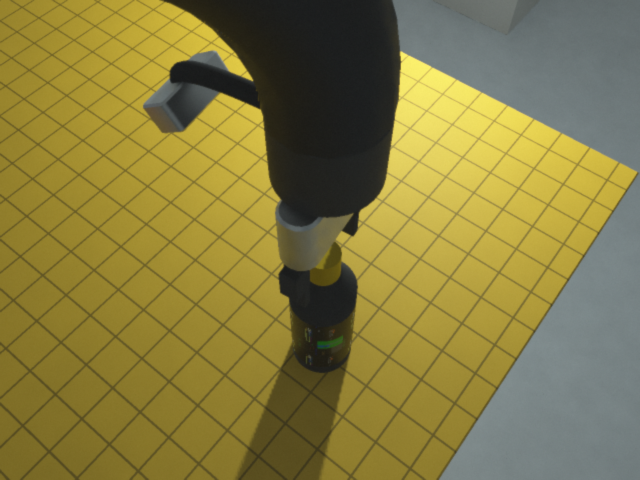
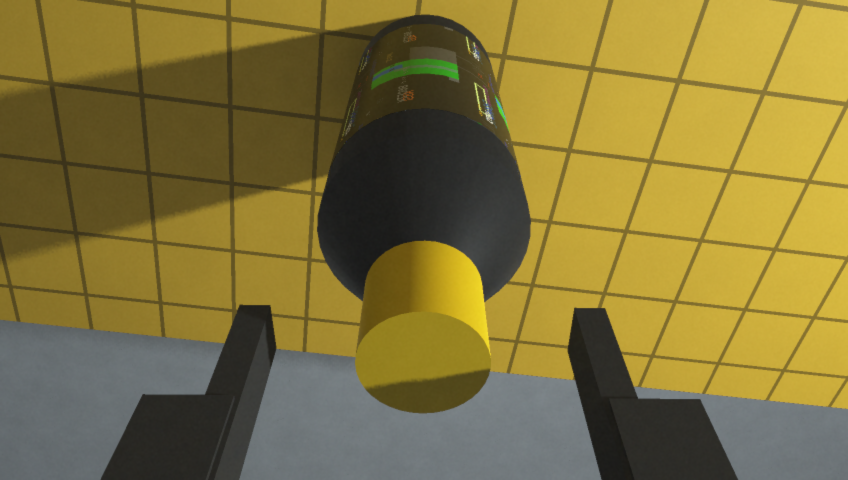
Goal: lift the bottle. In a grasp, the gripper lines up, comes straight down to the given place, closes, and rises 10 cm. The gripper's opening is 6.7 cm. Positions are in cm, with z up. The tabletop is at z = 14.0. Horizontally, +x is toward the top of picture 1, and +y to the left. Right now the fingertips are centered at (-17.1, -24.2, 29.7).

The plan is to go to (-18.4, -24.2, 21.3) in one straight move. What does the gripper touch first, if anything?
The bottle
